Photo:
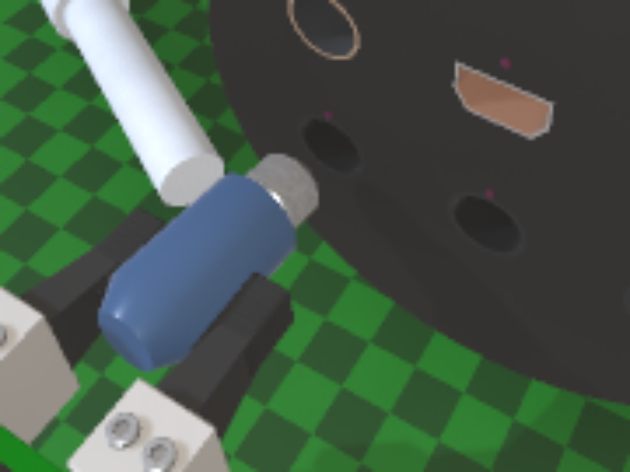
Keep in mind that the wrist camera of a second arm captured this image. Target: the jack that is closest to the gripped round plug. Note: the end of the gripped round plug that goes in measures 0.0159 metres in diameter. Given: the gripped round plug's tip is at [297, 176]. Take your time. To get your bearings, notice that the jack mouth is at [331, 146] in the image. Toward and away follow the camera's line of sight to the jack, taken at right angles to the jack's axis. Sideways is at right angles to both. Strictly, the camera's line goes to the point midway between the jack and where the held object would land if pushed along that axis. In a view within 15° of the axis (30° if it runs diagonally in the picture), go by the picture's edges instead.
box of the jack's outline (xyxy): [302, 119, 360, 173]
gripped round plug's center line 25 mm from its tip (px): [221, 249]
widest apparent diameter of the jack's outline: 70 px
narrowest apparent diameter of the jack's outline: 36 px
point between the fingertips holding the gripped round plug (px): [213, 261]
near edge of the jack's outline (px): [343, 132]
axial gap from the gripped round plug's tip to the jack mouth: 10 mm
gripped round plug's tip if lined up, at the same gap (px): [304, 176]
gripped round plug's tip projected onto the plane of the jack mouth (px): [323, 146]

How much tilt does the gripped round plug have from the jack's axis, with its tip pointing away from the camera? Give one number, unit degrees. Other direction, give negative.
3

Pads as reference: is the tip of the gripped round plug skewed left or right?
right
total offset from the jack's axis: 3 mm
